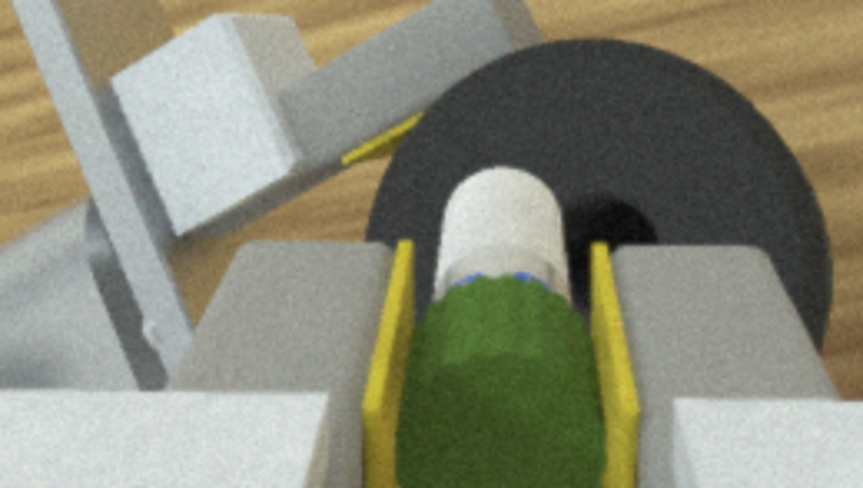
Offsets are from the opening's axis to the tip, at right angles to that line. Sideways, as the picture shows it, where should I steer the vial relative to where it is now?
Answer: Further right

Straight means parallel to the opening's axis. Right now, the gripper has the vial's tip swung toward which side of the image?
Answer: Left

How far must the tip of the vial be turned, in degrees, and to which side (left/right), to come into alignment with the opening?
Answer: 12 degrees, right

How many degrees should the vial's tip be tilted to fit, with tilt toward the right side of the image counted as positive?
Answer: 12°

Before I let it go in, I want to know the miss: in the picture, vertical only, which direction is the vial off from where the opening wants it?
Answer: Up

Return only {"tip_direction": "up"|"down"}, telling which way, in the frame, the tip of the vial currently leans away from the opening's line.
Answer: {"tip_direction": "up"}

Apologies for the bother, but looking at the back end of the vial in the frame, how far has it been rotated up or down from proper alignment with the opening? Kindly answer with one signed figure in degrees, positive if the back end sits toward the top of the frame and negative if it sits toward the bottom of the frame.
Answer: -19°

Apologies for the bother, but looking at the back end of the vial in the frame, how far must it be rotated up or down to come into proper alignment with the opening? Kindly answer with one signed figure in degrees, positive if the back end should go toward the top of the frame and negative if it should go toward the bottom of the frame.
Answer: +19°
